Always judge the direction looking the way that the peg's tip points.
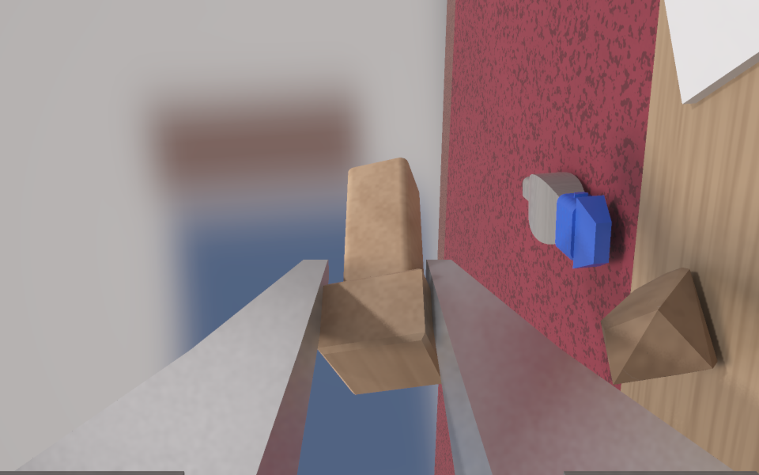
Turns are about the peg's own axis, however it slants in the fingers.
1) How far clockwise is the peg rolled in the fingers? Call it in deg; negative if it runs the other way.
-17
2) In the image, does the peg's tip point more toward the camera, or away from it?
away
